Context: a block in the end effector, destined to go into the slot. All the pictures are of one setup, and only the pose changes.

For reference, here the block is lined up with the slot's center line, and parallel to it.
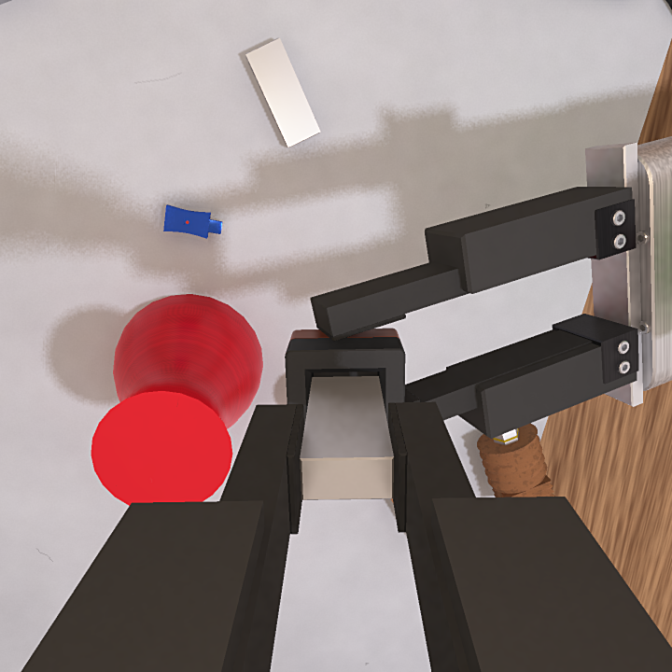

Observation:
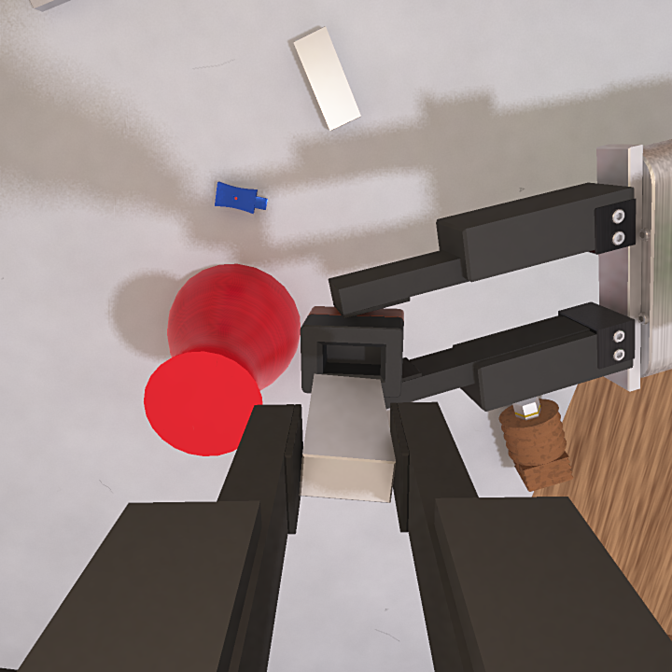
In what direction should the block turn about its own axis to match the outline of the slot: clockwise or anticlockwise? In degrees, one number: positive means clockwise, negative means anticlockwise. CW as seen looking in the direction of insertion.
-5
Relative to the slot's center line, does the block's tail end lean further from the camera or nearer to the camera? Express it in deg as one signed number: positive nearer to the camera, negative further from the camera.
5
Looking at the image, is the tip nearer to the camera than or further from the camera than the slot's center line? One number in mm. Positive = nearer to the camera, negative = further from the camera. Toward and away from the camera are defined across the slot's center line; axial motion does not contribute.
2.1
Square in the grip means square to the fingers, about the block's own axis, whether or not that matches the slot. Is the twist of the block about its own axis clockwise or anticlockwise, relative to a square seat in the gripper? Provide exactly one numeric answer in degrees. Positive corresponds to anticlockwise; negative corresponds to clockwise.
-6

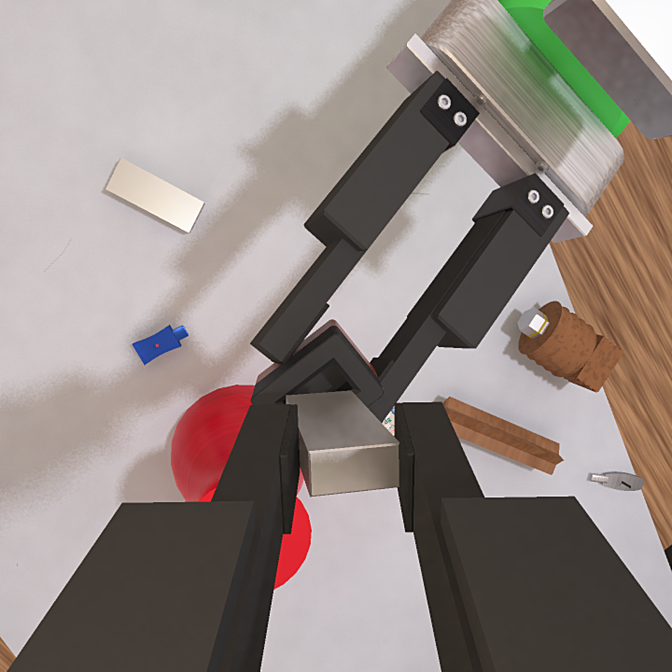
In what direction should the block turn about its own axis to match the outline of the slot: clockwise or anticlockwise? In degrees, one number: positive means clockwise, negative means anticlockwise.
-37
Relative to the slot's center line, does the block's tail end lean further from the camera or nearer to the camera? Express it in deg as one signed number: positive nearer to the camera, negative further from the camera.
5
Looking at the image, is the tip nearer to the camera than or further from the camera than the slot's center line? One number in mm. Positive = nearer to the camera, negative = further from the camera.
0.0
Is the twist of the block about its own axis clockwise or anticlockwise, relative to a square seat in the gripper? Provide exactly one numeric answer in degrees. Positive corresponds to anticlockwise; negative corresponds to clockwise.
1
